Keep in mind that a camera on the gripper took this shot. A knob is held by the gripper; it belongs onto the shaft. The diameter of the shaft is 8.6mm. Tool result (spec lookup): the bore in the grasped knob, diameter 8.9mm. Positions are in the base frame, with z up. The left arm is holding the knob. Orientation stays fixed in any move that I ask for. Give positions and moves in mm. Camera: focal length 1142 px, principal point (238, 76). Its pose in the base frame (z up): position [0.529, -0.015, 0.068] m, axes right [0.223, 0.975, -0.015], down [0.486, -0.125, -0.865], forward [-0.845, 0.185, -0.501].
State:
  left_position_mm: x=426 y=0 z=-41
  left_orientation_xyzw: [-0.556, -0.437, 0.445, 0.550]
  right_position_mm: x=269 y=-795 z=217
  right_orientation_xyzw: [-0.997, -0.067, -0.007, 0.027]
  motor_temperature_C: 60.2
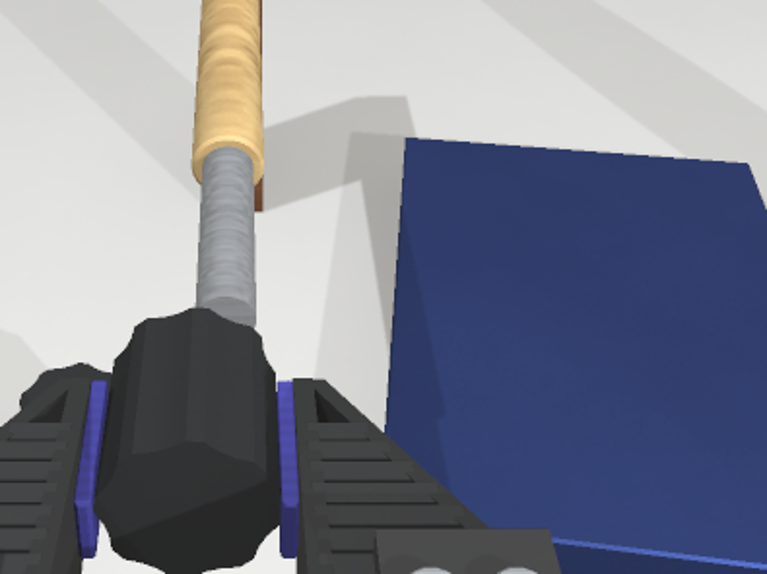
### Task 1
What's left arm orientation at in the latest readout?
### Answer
[-0.556, -0.437, 0.445, 0.550]
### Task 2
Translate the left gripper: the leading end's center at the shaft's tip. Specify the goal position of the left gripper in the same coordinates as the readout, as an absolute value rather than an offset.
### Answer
x=417 y=6 z=-41
